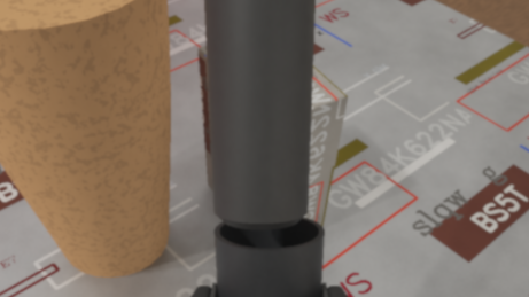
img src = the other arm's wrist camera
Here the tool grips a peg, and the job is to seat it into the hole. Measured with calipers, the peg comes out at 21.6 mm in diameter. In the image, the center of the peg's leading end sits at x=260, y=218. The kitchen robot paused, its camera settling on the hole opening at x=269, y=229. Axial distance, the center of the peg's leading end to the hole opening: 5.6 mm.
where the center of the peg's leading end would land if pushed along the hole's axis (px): x=261, y=241
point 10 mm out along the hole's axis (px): x=269, y=190

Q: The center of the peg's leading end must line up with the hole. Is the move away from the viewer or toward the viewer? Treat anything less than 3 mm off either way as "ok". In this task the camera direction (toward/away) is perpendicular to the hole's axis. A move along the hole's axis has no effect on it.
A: away

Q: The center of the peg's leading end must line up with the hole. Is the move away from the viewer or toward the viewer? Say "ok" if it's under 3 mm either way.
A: away

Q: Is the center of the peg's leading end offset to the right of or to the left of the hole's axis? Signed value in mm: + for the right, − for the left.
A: -2.0

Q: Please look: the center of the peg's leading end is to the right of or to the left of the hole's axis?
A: left

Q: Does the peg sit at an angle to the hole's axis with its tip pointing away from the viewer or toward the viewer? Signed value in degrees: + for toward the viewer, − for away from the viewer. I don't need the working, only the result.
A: +2

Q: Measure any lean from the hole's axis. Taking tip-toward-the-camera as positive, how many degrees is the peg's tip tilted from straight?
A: 2 degrees
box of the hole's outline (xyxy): [219, 214, 319, 248]
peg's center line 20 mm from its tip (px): x=260, y=127
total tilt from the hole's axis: 2°
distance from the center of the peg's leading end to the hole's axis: 8.1 mm
